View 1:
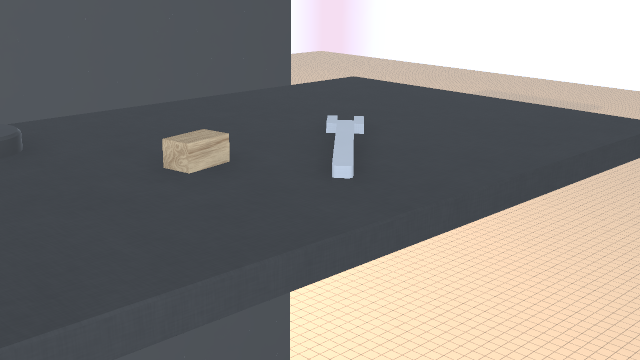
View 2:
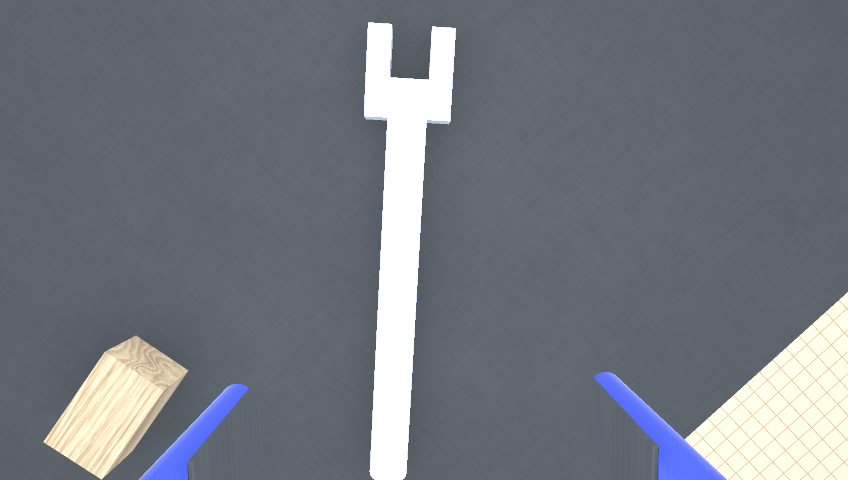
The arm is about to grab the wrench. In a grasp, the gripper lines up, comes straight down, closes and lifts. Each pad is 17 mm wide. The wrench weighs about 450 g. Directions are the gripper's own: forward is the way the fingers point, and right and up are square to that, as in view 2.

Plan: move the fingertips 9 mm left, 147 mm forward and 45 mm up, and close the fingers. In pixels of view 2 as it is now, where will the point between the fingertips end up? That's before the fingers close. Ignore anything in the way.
[399, 203]

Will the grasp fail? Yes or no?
No

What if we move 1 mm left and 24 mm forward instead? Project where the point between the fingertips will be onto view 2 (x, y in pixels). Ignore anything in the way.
[417, 373]

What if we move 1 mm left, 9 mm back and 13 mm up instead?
[415, 372]

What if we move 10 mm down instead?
[424, 450]
